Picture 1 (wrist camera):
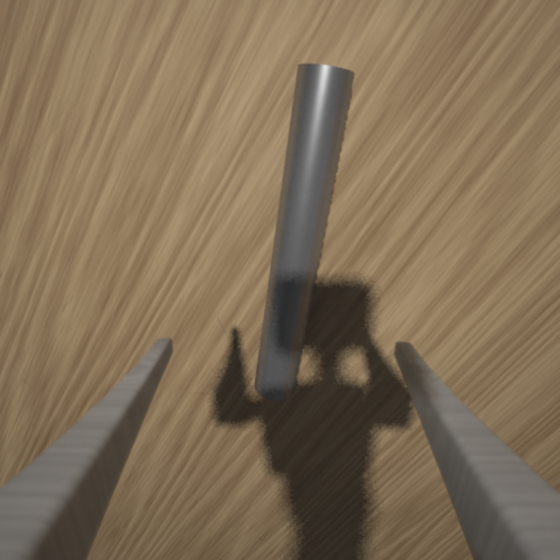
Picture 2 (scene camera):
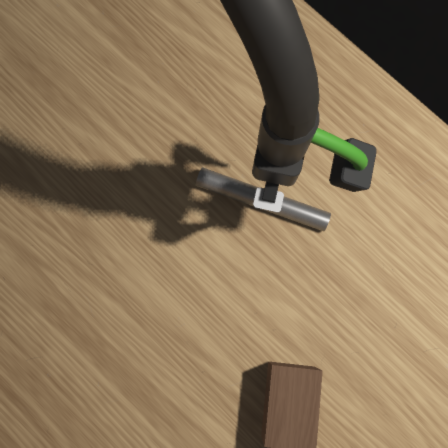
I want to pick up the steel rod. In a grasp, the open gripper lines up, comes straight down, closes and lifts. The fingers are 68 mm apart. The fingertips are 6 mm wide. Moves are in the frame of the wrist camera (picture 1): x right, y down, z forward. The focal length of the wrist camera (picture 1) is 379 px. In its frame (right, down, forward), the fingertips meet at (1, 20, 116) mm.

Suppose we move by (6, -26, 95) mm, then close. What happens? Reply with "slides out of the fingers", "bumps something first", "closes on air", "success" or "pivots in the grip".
success

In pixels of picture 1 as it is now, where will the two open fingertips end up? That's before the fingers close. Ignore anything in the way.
(231, 269) and (353, 270)

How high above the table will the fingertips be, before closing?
7 mm

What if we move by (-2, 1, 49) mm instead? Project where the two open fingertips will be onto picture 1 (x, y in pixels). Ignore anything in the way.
(199, 329) and (356, 331)

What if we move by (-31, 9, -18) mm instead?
(32, 392) and (295, 397)

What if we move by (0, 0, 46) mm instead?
(203, 326) and (361, 328)

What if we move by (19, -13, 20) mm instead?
(240, 299) and (430, 301)
